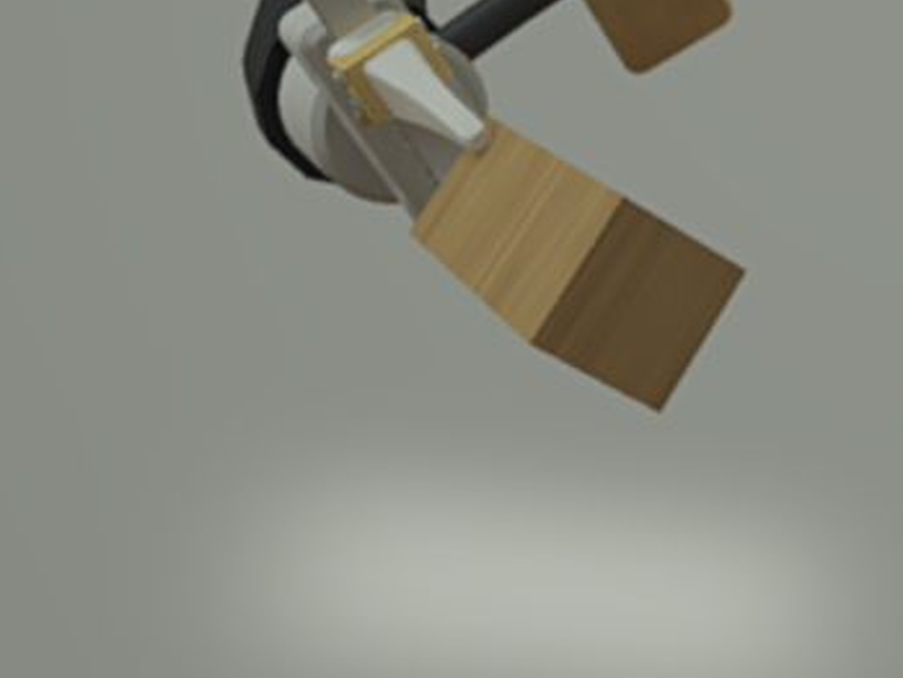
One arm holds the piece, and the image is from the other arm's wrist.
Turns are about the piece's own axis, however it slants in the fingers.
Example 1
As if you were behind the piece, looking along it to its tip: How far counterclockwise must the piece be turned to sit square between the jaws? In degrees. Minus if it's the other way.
22
